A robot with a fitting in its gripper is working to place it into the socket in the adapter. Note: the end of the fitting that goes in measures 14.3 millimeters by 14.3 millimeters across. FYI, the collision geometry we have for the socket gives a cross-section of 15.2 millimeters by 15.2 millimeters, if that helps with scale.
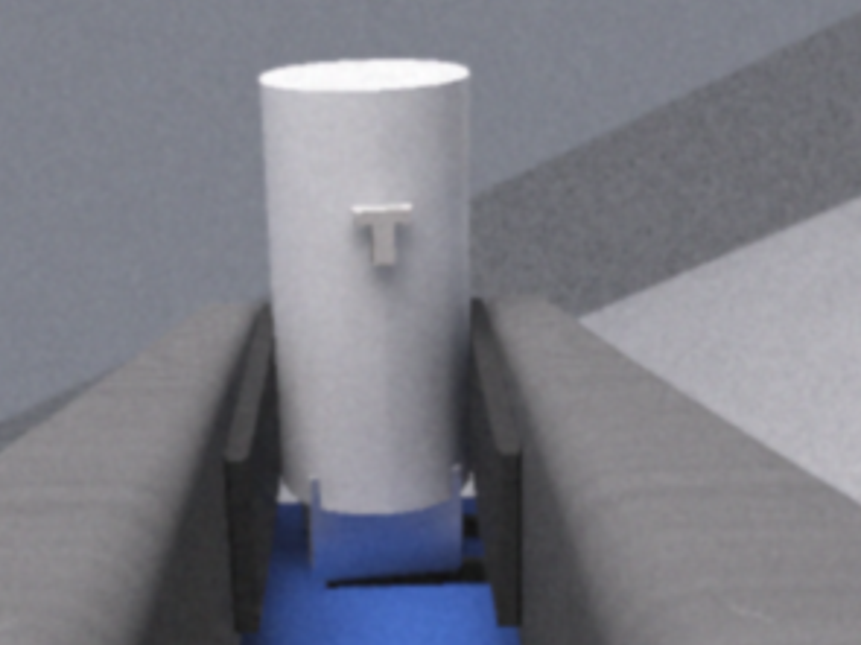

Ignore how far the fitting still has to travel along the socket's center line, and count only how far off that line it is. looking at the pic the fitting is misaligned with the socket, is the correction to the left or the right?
to the right
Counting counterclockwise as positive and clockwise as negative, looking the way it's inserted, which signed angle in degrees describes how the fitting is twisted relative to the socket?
8°
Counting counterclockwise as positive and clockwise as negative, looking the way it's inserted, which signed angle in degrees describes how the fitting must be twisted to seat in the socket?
-8°
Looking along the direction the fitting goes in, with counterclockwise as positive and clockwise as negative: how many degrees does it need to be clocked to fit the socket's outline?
-8°
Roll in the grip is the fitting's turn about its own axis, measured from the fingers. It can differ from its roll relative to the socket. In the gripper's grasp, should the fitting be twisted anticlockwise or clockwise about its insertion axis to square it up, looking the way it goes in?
Clockwise
